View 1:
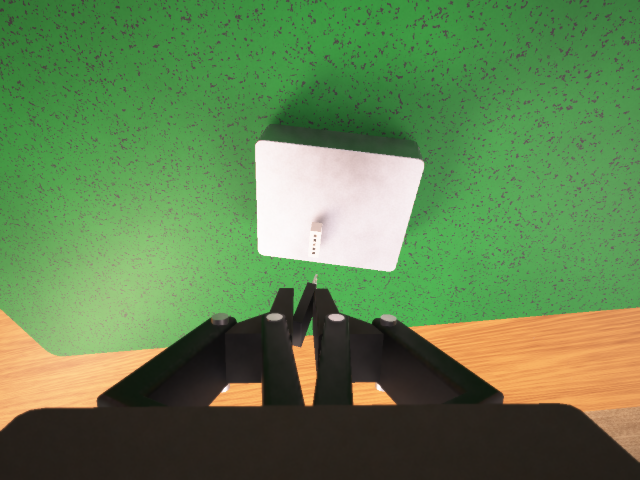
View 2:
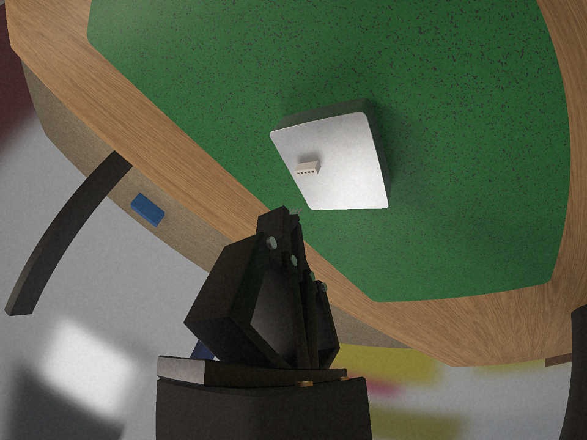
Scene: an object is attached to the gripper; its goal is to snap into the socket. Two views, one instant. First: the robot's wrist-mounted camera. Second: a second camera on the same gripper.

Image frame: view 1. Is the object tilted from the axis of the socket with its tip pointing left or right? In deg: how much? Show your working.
Tip at (316, 283)
20 mm back along its center line: (301, 322)
If it were straight, that would be at (309, 322)
The difference has a component of 8.7 px left
At about 2.83 px/mm, that's 8.7 / 2.83 = 3.1 mm
Its back end leans asin(3.1 / 20) = 9° that way, so its tip points right
Answer: right, 9°
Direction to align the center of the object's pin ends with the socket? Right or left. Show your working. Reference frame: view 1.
Tip at (316, 283), socket at (314, 244)
Gap along the axis ≈ 27.1 mm
Pushed straight in, it lands at (322, 243)
Its miss has a component of 7.8 px right
Scale that way ≈ 2.16 px/mm
Offset = 7.8 / 2.16 = 3.6 mm
Answer: left
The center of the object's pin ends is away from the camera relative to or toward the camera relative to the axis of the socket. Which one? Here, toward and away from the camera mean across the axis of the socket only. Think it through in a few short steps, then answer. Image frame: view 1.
View 1: tip at (316, 283), socket at (314, 244)
View 2: tip at (294, 208), socket at (305, 172)
Let g be the gap along the axis, d the offset away from view 1's camera, and s the offset to the right in view 1
s ≈ 3.6 mm
In view 1 it looks 15.2 mm out along the axis: 0.61 g + 0.79 d - 0.01 s = 15.2
In view 2 it looks 3.5 mm across the axis (right is positive): -0.75 d + 0.66 s = 3.5
Solving: g = 26.9 mm, d = -1.5 mm
Answer: toward
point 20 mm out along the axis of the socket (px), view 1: (308, 273)
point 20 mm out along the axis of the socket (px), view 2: (293, 195)
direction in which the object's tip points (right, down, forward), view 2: [0.45, -0.65, 0.62]
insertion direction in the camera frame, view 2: [0.36, -0.76, 0.55]
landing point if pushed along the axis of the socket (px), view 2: (309, 177)
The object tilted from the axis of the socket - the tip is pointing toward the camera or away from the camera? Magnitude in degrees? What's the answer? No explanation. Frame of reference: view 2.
away, 5°
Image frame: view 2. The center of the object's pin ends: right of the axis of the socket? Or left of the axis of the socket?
right
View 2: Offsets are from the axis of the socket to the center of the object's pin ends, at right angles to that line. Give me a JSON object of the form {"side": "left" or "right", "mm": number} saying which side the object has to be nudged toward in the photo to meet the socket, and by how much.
{"side": "left", "mm": 3.5}
